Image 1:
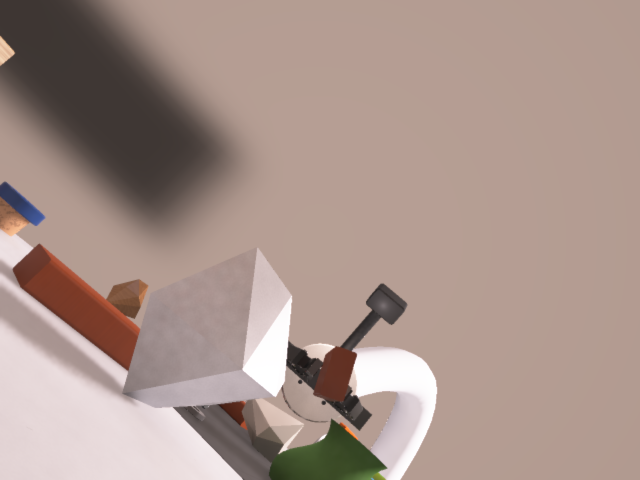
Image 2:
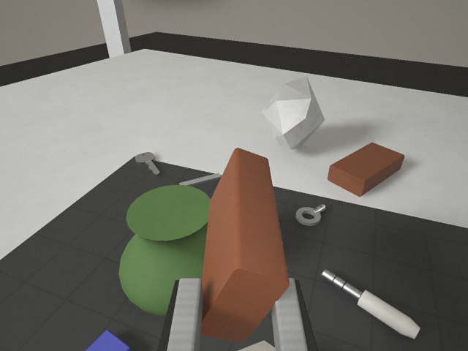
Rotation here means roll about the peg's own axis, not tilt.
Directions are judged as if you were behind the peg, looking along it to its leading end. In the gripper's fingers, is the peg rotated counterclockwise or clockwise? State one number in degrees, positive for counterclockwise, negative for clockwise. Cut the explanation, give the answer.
-22.7
